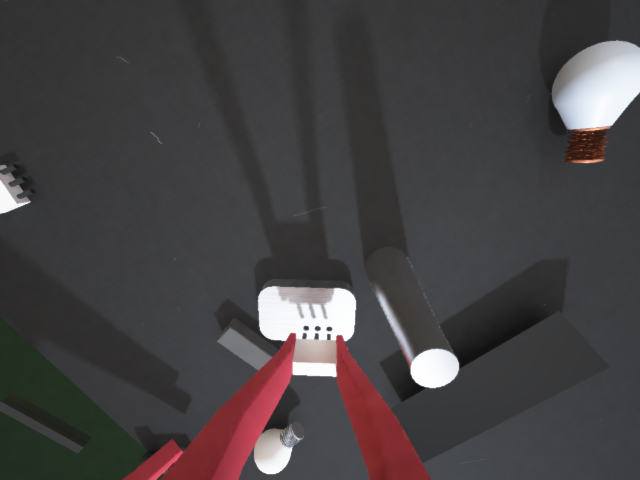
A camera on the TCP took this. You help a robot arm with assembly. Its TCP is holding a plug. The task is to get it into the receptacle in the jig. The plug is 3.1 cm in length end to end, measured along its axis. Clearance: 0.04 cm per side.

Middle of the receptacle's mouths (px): (317, 328)
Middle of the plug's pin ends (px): (316, 334)
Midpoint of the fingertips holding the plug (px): (315, 347)
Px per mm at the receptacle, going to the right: 1.5
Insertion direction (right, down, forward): [0.03, -0.31, 0.95]
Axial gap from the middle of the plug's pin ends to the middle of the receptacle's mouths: 7 mm
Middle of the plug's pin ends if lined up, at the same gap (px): (317, 334)
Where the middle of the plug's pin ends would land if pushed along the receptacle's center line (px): (317, 328)
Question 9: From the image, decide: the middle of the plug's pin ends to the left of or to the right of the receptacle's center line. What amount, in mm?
0 mm
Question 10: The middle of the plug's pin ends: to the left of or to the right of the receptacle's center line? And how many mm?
0 mm
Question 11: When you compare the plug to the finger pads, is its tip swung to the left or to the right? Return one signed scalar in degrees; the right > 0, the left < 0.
0
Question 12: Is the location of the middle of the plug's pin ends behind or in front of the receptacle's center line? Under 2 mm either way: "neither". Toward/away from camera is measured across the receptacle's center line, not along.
neither
